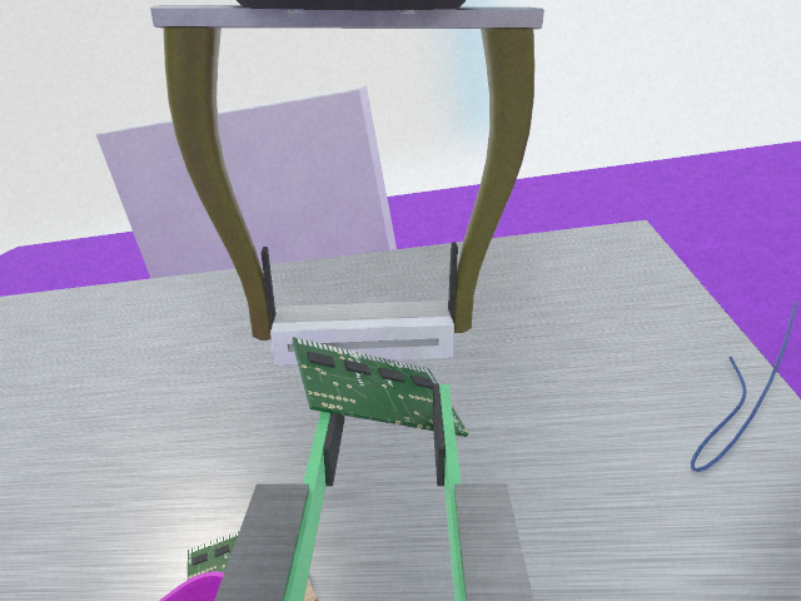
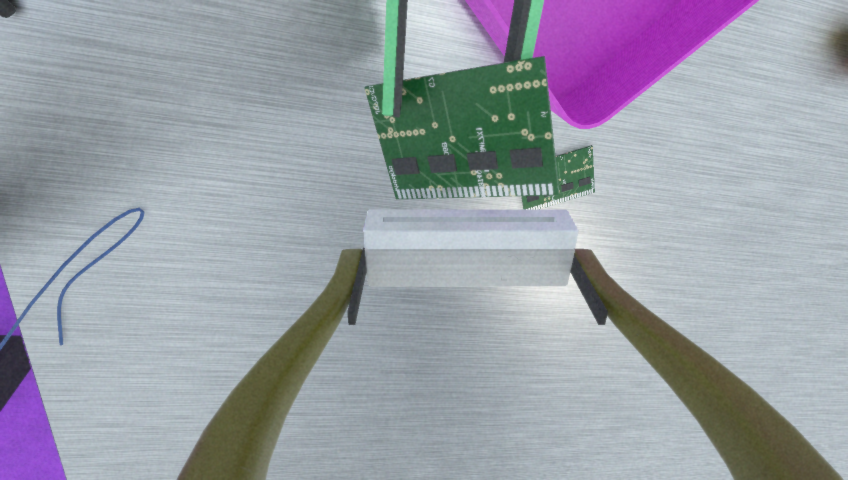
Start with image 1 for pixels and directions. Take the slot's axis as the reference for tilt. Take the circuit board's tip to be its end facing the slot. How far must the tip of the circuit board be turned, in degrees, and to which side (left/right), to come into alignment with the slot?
13 degrees, right
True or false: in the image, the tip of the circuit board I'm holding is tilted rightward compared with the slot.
False
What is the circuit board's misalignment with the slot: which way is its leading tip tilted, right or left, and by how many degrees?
Left, 13 degrees
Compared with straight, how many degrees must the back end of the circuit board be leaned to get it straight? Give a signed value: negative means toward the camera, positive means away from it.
-4°
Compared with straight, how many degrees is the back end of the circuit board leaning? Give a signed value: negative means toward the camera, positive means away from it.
+4°
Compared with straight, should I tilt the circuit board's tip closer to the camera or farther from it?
Farther from the camera.
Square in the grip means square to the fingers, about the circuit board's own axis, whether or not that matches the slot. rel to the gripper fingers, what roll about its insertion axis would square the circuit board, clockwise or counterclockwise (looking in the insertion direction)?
counterclockwise
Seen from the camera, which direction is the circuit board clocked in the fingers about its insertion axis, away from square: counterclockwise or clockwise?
clockwise
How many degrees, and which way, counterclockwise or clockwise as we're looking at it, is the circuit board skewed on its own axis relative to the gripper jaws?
26 degrees clockwise
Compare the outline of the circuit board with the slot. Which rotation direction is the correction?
Counterclockwise
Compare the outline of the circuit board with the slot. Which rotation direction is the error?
Clockwise
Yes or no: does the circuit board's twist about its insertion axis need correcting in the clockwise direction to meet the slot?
No
